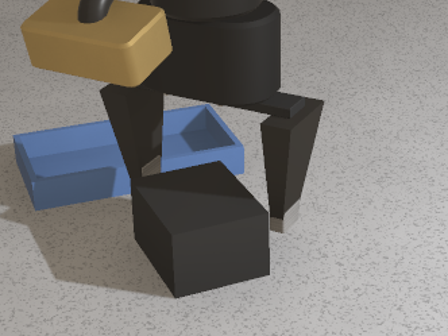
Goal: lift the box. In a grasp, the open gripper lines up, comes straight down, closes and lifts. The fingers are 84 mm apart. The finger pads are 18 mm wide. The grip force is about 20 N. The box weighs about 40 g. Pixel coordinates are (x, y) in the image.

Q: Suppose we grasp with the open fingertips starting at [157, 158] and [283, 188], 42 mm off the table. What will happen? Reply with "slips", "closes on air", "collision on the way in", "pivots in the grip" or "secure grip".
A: closes on air
